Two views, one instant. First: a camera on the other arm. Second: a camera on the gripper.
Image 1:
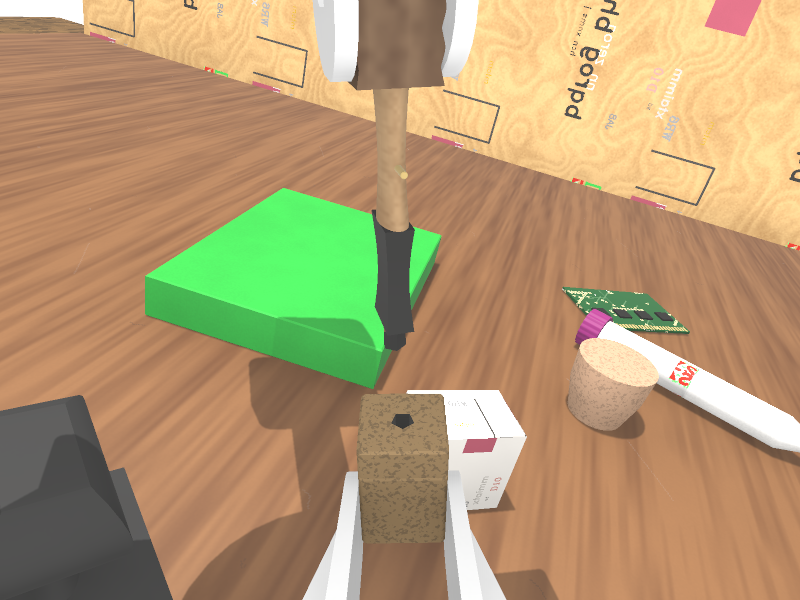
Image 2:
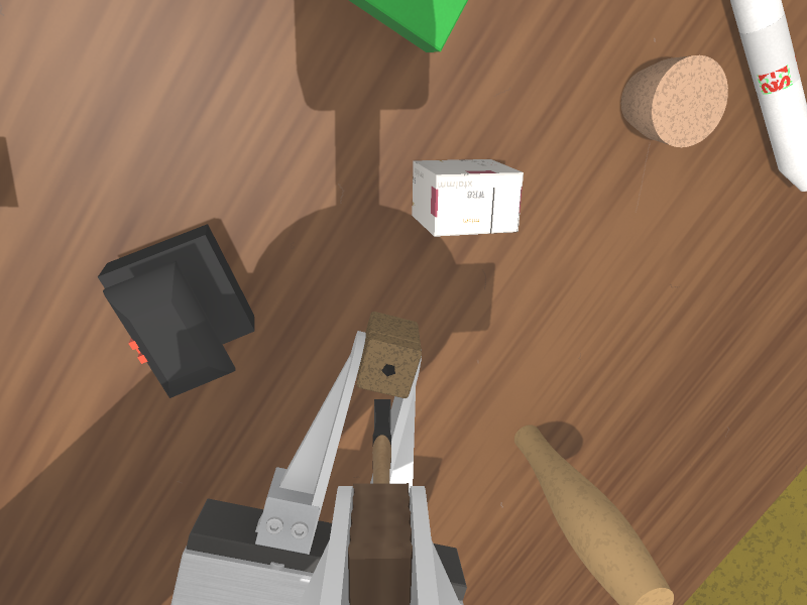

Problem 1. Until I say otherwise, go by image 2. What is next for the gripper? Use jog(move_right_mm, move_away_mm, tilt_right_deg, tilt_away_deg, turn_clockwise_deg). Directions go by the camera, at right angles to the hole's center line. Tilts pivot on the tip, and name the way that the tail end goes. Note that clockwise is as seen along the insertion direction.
jog(1.7, -1.3, 0, 0, 15)
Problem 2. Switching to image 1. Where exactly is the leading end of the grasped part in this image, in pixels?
(394, 344)
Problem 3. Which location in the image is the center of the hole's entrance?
(402, 420)
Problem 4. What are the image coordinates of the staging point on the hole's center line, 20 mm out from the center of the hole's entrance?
(402, 327)
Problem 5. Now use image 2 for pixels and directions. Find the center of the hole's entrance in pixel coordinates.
(388, 370)
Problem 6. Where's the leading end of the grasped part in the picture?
(382, 404)
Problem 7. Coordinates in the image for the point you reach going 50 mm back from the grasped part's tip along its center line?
(380, 541)
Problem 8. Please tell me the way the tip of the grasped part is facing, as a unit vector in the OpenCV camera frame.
[-0.04, -0.34, 0.94]
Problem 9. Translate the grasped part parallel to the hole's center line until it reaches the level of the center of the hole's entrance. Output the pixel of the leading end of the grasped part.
(383, 374)
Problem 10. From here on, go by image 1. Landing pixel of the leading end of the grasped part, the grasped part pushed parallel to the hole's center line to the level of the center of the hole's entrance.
(395, 427)
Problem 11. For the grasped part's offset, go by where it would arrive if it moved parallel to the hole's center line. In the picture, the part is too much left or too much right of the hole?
Too much left
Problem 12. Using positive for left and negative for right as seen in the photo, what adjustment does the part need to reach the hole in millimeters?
-1.3 mm
